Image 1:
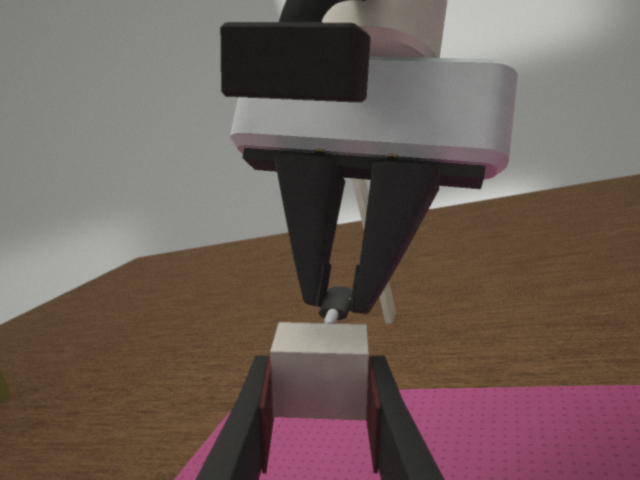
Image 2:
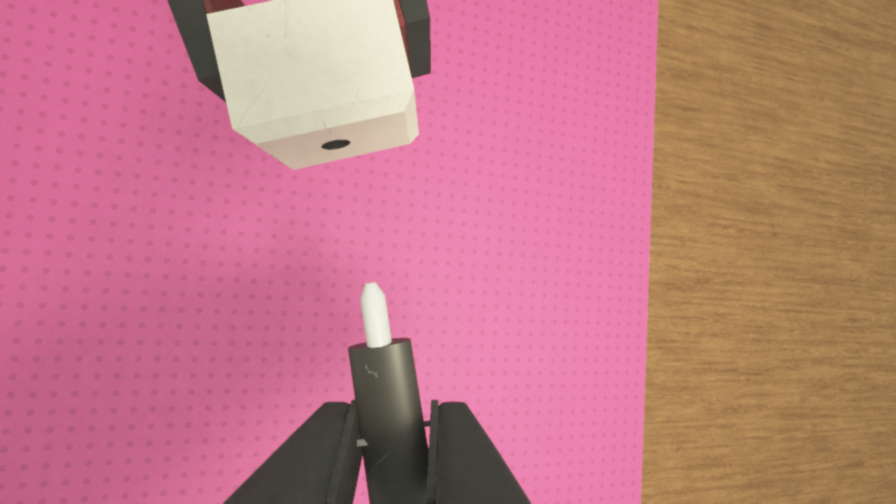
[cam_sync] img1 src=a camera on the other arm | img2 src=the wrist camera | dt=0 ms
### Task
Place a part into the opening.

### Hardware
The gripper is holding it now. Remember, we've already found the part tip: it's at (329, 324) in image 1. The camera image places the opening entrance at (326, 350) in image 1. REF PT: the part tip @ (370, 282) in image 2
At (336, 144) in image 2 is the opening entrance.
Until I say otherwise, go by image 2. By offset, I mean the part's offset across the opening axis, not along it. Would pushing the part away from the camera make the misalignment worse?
Yes
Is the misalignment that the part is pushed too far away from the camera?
Yes
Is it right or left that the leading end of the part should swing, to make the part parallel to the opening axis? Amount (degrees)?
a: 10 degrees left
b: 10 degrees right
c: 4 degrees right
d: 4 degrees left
d
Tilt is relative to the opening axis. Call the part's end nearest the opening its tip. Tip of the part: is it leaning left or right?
Right.
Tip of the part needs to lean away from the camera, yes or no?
Yes
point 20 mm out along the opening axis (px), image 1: (328, 323)
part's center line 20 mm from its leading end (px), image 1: (335, 308)
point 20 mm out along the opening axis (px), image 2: (360, 250)
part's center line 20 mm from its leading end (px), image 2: (385, 384)
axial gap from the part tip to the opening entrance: 26.1 mm
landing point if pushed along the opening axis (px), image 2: (339, 150)
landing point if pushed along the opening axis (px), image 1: (326, 359)
